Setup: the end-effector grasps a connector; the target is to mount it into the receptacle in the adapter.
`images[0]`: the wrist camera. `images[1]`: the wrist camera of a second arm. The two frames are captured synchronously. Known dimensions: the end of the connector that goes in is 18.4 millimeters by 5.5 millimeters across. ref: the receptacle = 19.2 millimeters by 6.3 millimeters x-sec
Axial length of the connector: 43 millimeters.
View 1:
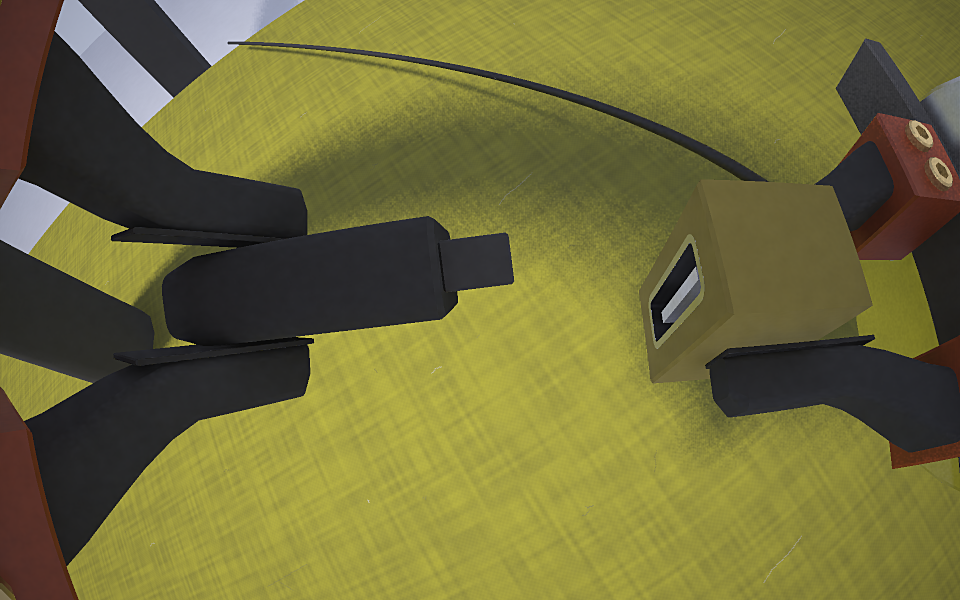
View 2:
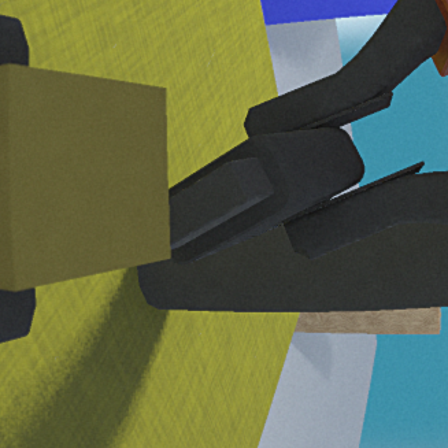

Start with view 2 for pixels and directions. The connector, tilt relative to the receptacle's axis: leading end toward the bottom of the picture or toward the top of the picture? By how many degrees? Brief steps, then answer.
Leading end at [185, 212]
30 mm back along its center line: [284, 184]
If it were straight, that would be at [284, 200]
The difference has a component of 16.0 px toward the top of the picture
At about 5.91 px/mm, that's 16.0 / 5.91 = 2.7 mm
Its back end leans asin(2.7 / 30) = 5° that way, so its leading end points toward the bottom of the picture
Final answer: 5° down

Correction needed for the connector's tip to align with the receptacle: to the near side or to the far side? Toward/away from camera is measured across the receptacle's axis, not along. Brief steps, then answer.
View 2: leading end at [185, 212], receptacle at [55, 177]
View 1: leading end at [508, 259], receptacle at [672, 298]
Let g be the gap along the axis, d the offset away from view 2's camera, and s the offset downward in view 2
s ≈ 5.2 mm
In view 2 it looks 16.5 mm out along the axis: 0.71 g - 0.7 d + 0.04 s = 16.5
In view 1 it looks 19.6 mm out along the axis: 0.94 g + 0.32 d + 0.11 s = 19.6
Solving: g = 20.9 mm, d = -2.0 mm
Final answer: far side

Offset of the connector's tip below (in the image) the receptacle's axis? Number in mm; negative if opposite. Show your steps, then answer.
Leading end at [185, 212], receptacle at [55, 177]
Gap along the axis ≈ 20.9 mm
Pushed straight in, it lands at [73, 225]
Its miss has a component of 49.7 px toward the bottom of the picture
Scale that way ≈ 9.66 px/mm
Offset = 49.7 / 9.66 = 5.1 mm
Final answer: 5.1

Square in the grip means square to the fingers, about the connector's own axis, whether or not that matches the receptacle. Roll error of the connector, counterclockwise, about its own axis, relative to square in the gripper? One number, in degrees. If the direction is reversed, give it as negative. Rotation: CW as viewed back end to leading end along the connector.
-2

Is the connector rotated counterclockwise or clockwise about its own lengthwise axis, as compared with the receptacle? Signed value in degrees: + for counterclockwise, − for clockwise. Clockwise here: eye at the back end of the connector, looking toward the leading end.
-26

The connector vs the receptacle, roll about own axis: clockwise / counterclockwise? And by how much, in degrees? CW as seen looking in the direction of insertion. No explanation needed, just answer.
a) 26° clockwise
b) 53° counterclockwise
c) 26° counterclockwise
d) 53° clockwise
a

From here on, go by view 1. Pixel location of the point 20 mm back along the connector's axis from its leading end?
[351, 280]

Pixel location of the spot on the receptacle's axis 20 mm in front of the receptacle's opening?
[517, 304]

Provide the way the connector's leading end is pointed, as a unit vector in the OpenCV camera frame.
[0.99, -0.12, -0.03]

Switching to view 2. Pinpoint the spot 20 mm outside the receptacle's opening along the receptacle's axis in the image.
[165, 173]

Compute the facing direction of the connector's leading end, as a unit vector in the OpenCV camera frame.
[-0.45, 0.12, -0.89]

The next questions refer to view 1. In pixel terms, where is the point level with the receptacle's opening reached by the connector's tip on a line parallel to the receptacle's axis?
[670, 254]

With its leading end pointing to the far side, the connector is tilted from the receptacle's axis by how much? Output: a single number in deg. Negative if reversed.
2

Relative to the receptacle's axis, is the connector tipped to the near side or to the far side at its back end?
near side
